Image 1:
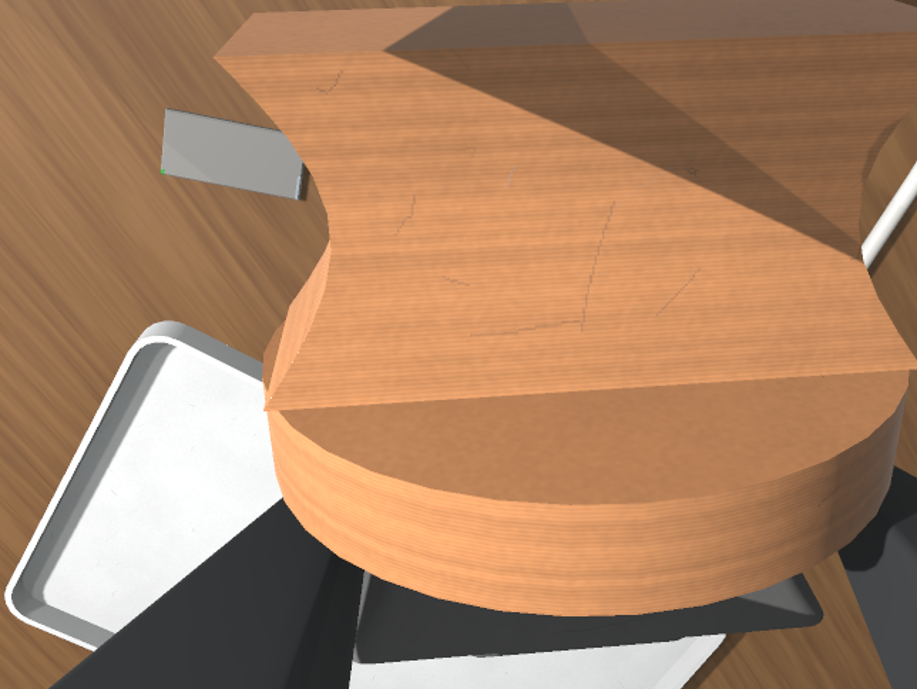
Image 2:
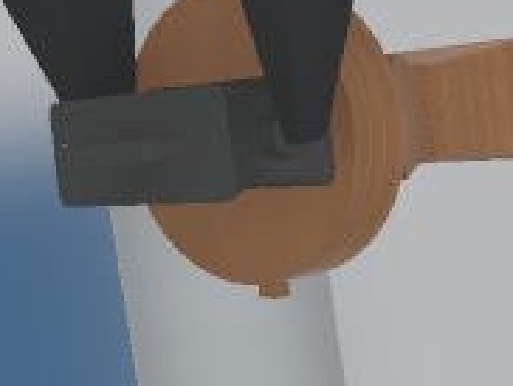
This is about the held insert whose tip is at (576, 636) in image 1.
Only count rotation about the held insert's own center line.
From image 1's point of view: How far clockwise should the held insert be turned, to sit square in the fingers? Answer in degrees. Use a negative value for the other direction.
5
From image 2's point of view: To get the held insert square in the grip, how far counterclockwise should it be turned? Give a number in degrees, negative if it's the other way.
5
